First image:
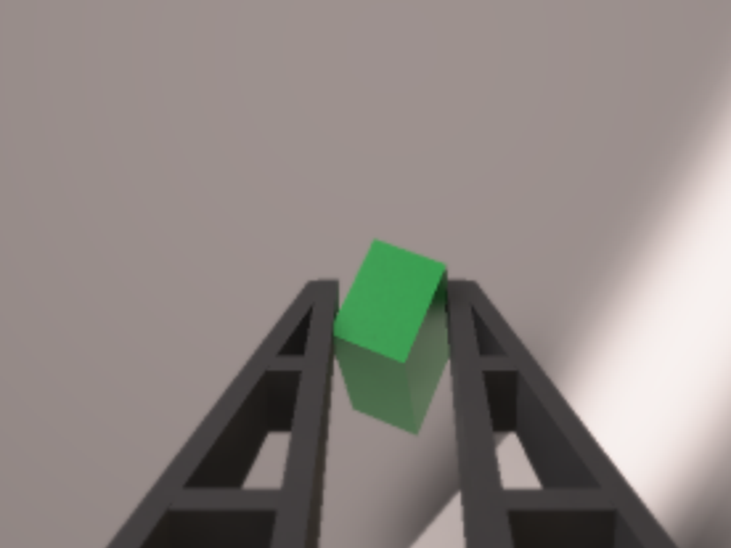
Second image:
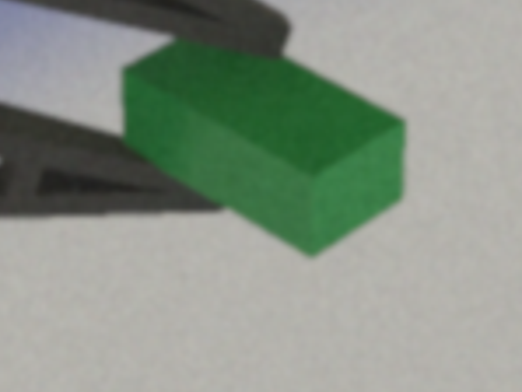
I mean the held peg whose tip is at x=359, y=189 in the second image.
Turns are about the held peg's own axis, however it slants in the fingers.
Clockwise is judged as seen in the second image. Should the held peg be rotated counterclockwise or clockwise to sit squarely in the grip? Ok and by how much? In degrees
clockwise, 23°
